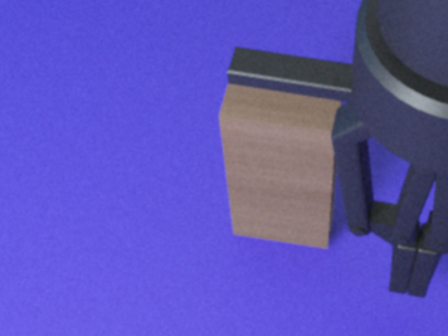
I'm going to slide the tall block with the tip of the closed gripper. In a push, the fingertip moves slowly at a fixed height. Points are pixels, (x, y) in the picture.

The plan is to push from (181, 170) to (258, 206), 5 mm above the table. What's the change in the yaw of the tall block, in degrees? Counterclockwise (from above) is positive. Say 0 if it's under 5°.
0
